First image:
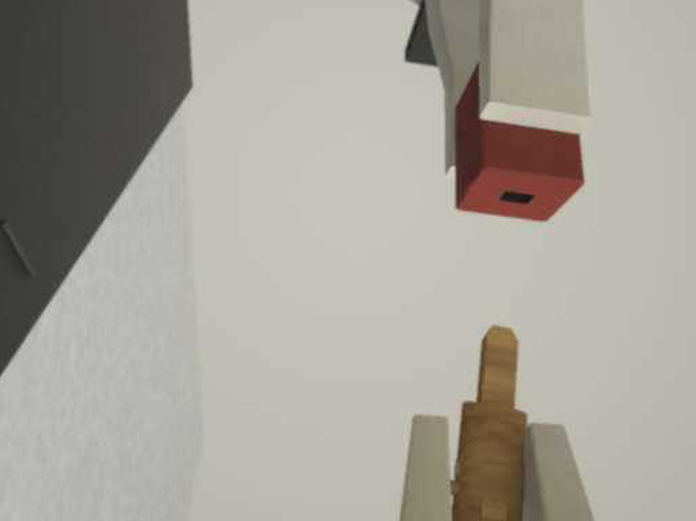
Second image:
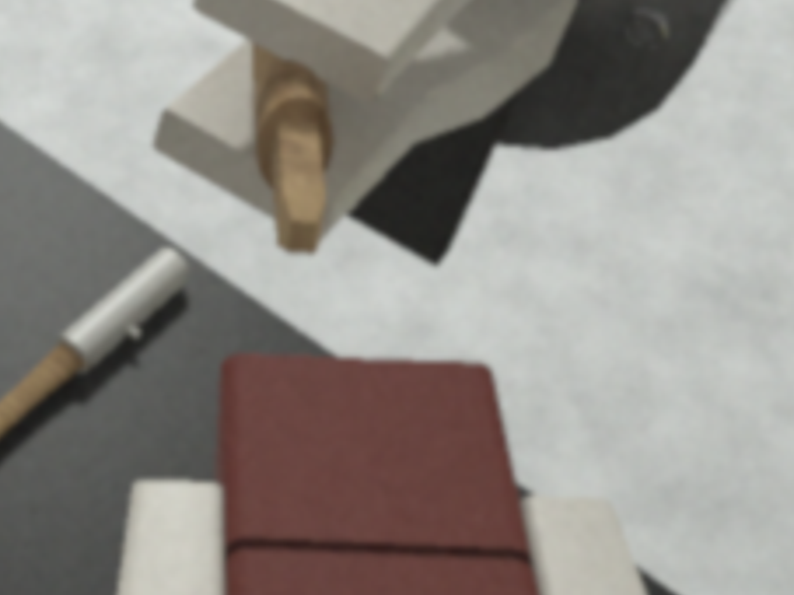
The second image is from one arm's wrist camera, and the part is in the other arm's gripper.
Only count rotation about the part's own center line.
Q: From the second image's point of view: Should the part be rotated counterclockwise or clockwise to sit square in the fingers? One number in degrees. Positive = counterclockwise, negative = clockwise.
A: -9
